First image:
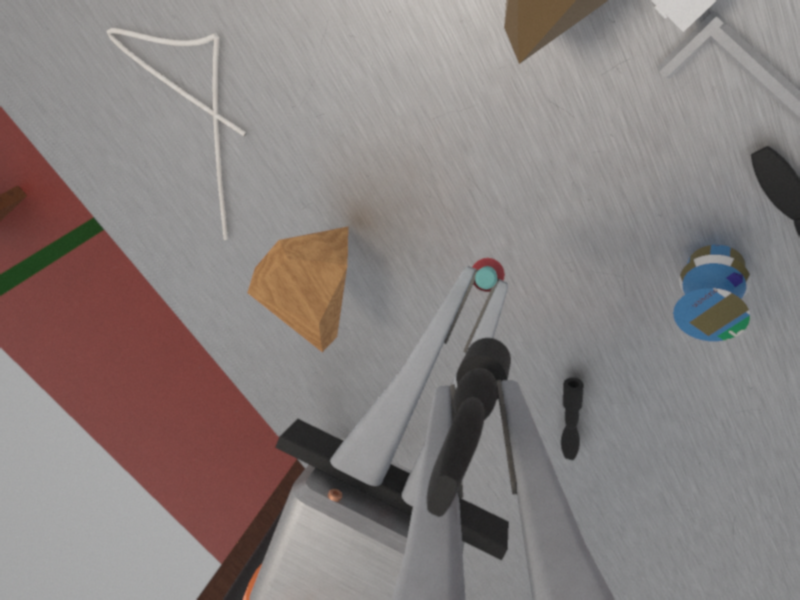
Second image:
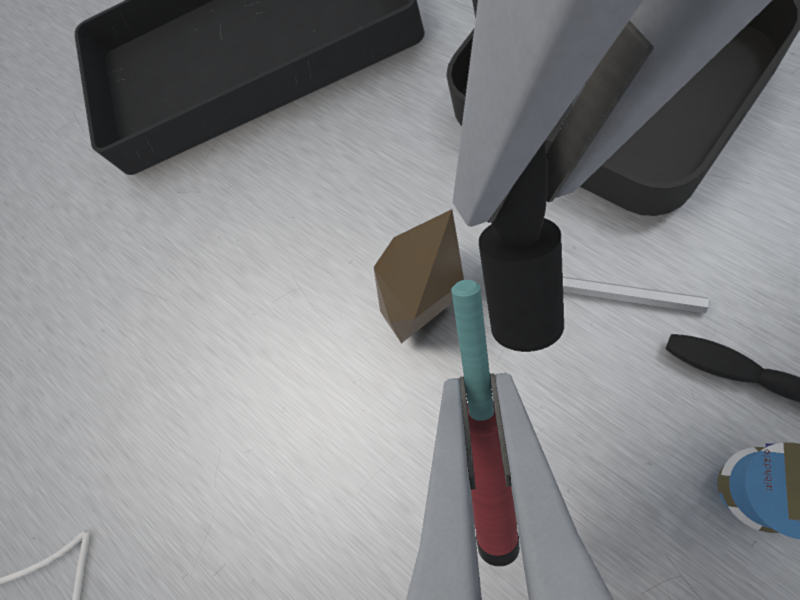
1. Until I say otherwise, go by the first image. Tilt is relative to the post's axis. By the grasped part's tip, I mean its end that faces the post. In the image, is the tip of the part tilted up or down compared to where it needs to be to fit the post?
up

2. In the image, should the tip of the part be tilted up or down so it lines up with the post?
down

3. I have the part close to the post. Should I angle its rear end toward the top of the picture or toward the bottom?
Top

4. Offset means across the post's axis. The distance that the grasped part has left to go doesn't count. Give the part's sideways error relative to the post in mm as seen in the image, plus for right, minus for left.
+0.9 mm

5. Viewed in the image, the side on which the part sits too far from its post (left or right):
Right

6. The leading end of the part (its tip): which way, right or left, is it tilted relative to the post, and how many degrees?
Right, 4.7°

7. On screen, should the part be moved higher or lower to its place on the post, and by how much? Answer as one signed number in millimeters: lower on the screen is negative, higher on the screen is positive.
+23.2 mm

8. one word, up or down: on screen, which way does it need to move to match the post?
up

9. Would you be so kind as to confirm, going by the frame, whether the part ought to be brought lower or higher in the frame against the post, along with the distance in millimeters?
Higher, 23.2 mm
